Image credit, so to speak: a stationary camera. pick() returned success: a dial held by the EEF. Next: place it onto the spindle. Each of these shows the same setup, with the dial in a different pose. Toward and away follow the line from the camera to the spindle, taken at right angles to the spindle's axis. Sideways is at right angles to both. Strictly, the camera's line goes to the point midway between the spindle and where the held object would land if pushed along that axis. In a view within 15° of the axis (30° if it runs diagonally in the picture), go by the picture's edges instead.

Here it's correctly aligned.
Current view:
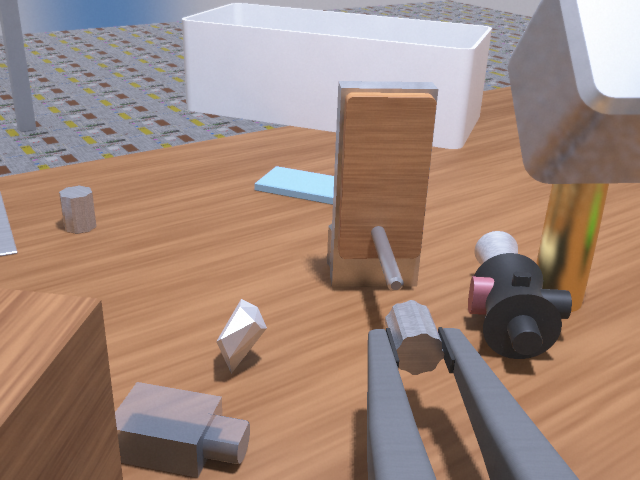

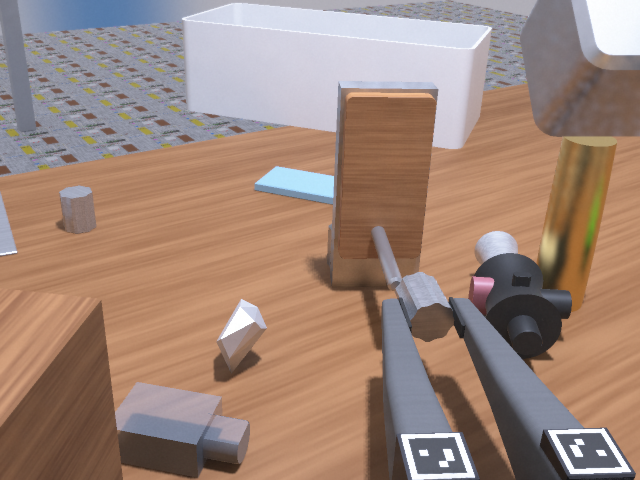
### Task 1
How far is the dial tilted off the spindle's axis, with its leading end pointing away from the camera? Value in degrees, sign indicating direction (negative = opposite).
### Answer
-4
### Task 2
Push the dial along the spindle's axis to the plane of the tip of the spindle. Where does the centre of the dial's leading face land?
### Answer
(412,281)

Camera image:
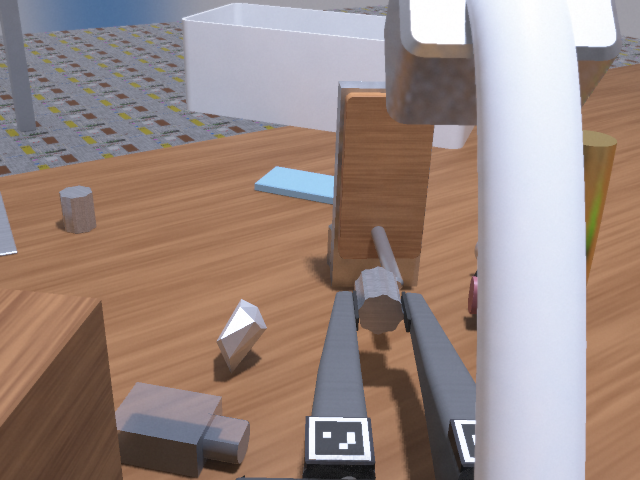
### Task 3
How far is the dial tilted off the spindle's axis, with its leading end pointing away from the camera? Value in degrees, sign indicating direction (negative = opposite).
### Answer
1
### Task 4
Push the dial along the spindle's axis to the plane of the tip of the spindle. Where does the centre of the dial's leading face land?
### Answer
(375,284)

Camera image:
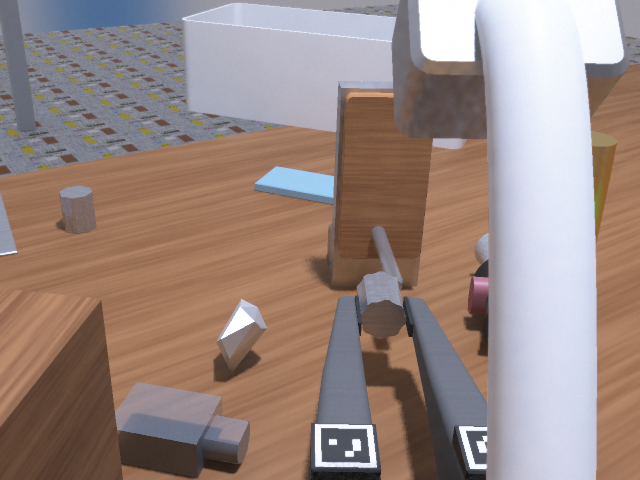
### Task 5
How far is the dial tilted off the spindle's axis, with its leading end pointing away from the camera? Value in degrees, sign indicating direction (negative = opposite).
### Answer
1
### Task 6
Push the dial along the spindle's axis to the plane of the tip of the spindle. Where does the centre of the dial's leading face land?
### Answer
(377,289)

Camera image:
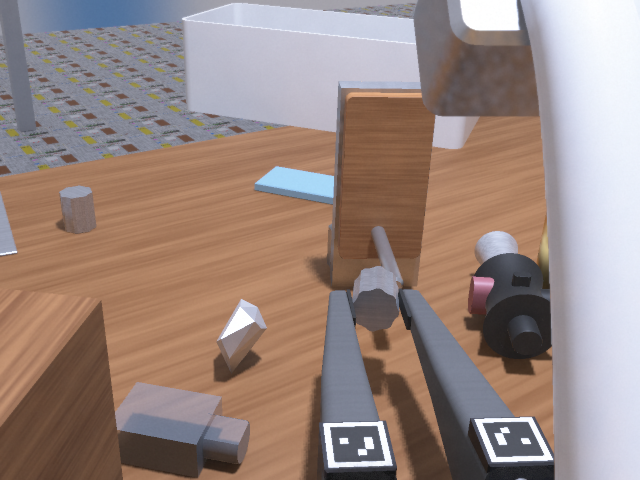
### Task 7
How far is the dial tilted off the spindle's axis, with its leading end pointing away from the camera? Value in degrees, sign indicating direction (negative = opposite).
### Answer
9
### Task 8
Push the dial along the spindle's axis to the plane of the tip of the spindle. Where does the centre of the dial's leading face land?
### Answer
(374,279)

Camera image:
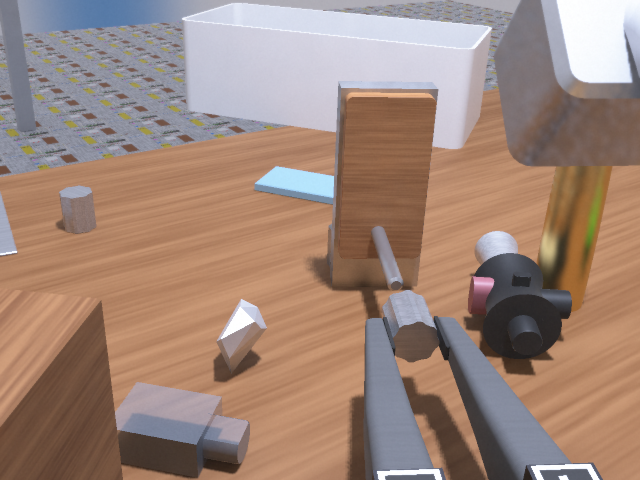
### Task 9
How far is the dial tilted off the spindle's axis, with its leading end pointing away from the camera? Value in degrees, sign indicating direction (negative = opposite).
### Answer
0
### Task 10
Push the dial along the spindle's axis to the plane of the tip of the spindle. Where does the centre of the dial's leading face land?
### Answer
(396,285)

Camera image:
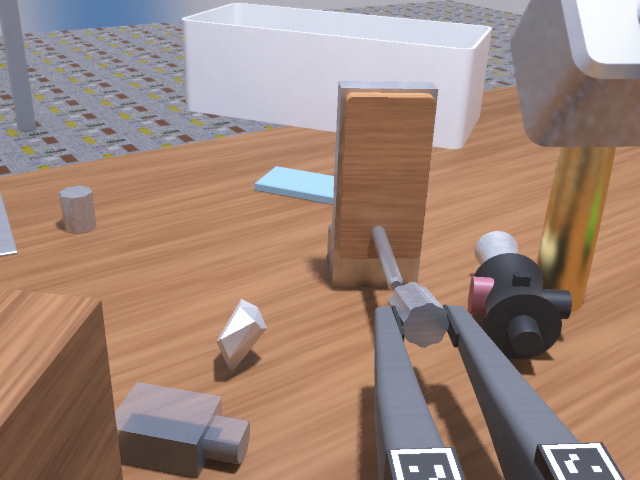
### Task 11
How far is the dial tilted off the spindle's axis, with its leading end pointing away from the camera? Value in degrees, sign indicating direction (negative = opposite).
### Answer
7
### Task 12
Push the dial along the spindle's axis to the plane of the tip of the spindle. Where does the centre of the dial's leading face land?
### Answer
(403,286)

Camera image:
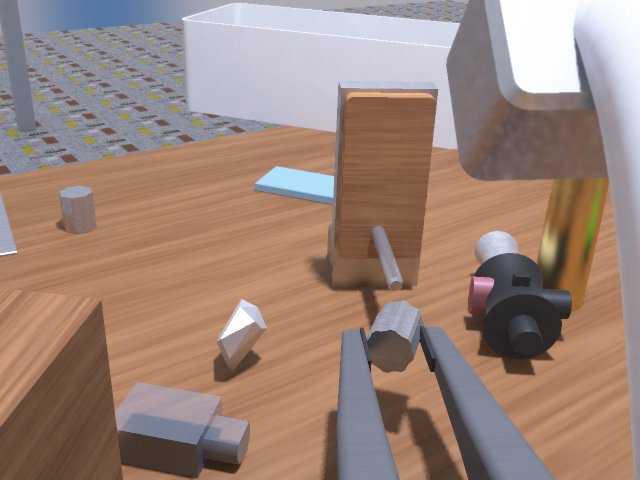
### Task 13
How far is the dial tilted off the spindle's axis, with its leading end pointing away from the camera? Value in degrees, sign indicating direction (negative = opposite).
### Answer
10
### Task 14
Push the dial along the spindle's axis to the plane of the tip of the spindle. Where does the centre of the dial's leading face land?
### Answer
(389,285)
